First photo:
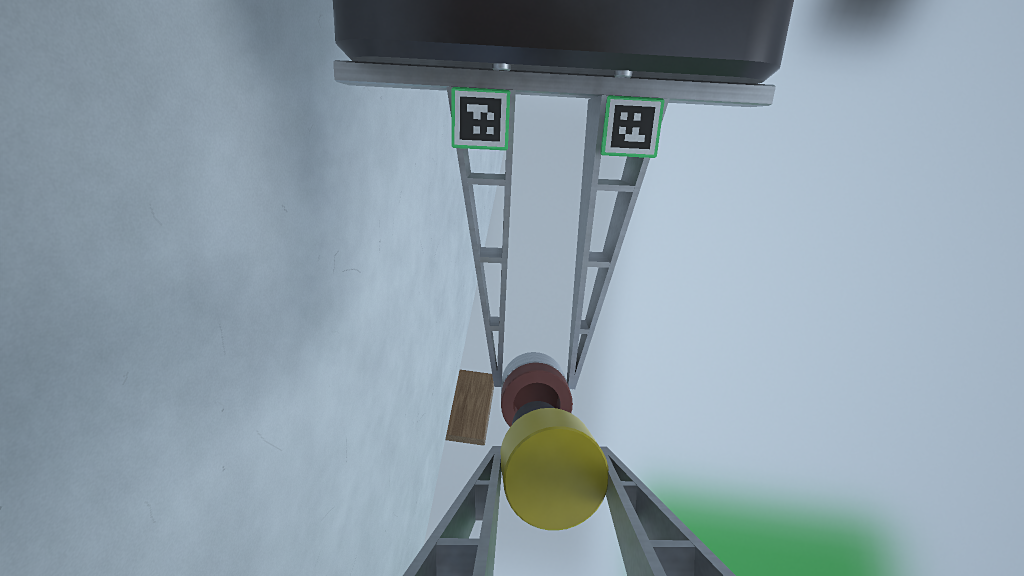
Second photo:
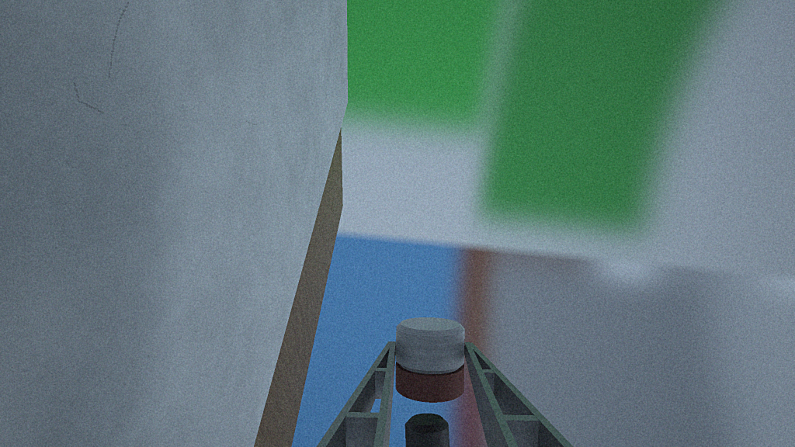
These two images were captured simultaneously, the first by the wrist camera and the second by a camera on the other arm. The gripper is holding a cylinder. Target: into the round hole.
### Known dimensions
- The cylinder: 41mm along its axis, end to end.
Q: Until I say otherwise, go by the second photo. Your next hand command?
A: Swing the cylinder's rear end 3° left and 6° away from the camera, pivoting on its tip. Move the cylinder 1.1 mm right and 1.4 mm towards the camera. Then slide it straight in.
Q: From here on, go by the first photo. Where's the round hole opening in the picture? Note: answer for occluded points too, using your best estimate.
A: (537,405)
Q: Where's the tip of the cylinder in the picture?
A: (536,423)
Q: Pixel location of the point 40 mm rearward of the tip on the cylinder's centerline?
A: (556,477)
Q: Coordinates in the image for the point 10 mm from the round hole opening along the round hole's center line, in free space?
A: (539,417)
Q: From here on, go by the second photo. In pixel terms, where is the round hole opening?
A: (429,388)
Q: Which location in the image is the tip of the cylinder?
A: (426,418)
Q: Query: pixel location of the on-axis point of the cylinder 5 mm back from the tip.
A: (427,433)
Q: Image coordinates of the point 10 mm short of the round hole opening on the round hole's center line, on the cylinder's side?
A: (429,415)
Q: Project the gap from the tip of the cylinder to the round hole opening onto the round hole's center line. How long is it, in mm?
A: 11.9 mm
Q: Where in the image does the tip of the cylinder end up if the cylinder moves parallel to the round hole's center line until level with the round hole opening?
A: (426,386)
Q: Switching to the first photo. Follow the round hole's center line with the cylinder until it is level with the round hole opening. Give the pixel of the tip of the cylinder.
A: (533,408)
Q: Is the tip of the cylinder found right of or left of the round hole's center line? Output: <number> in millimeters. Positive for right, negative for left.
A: -1.3
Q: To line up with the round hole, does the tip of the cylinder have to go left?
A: No
